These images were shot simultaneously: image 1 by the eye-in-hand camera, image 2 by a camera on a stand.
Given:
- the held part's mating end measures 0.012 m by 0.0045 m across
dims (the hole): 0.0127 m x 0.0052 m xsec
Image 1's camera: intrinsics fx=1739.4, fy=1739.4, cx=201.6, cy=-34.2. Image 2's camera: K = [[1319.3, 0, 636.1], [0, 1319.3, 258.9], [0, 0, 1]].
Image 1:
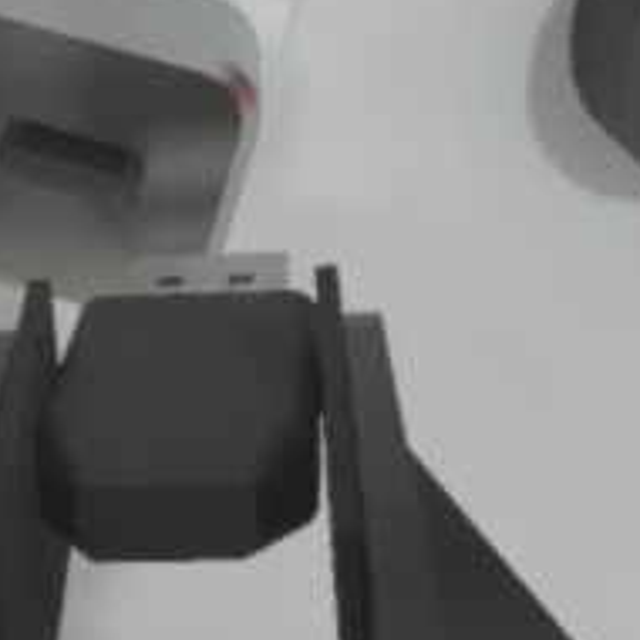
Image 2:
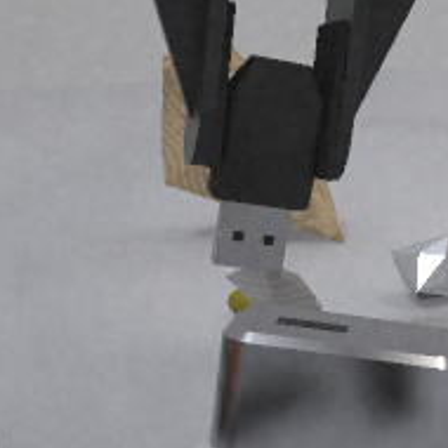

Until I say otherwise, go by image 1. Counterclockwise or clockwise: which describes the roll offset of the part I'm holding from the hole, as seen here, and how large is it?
Counterclockwise, 19.6°.

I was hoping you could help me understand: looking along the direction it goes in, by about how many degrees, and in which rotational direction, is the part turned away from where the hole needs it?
19.6° counterclockwise

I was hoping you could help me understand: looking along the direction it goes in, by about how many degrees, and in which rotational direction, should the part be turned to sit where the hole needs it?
19.6° clockwise

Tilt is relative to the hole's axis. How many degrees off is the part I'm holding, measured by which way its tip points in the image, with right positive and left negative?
3.4°

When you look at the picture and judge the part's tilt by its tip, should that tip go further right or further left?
The tip should go further left.

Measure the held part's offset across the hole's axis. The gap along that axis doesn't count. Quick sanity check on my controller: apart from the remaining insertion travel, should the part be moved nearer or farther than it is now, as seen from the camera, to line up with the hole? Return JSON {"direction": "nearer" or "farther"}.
{"direction": "nearer"}

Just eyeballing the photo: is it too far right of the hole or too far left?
It's too far right.

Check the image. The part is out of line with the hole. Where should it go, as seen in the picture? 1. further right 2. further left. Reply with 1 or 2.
2
